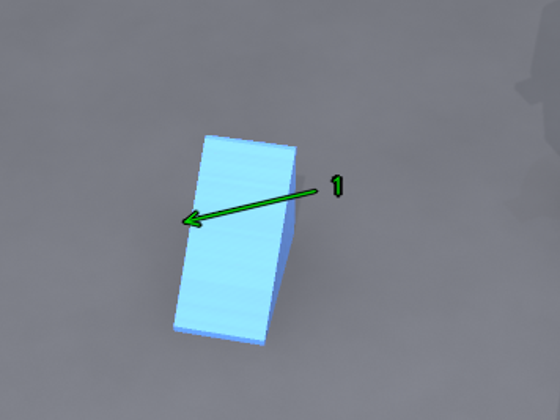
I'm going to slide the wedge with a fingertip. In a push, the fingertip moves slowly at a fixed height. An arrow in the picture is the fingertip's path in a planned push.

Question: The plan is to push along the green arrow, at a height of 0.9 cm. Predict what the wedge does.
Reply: It slides, and turns counterclockwise by about 50° (seen from above).
